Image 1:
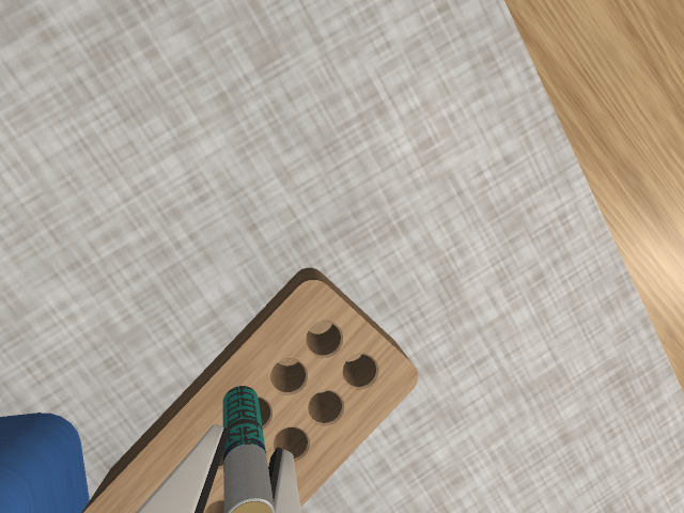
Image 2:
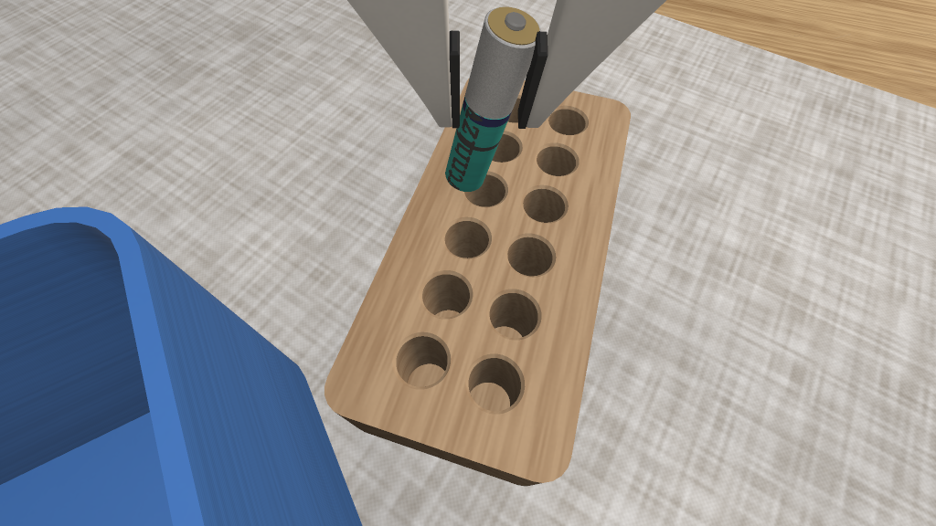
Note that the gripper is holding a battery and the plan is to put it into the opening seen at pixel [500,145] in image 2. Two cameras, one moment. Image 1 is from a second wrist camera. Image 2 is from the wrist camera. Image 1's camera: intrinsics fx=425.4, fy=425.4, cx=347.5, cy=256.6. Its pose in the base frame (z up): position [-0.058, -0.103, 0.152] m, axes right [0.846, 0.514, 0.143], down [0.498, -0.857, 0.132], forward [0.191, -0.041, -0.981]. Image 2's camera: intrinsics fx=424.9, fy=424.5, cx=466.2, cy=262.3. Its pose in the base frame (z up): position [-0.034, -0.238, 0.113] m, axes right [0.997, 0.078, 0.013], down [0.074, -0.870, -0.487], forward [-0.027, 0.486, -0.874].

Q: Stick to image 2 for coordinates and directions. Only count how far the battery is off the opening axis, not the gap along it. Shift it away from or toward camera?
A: Away
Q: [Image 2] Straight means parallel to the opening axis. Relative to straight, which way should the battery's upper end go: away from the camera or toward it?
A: Its upper end should go away from the camera.
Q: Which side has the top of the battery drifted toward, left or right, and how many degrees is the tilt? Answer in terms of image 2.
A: Right, 11°
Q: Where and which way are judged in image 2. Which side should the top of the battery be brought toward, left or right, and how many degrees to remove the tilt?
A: Left, 11°
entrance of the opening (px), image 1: [288, 376]
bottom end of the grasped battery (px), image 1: [240, 400]
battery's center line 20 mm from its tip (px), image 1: [244, 444]
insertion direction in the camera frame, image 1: [-0.14, -0.13, 0.98]
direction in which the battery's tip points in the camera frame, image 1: [-0.28, -0.27, 0.92]
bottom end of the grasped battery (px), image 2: [464, 176]
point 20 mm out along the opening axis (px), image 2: [507, 85]
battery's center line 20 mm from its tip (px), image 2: [482, 122]
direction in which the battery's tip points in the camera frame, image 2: [-0.20, 0.42, 0.88]
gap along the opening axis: 1.1 mm
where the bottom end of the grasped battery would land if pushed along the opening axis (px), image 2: [464, 179]
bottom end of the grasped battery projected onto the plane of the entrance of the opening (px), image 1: [240, 398]
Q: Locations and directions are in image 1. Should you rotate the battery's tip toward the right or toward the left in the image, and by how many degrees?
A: Toward the right, 9°
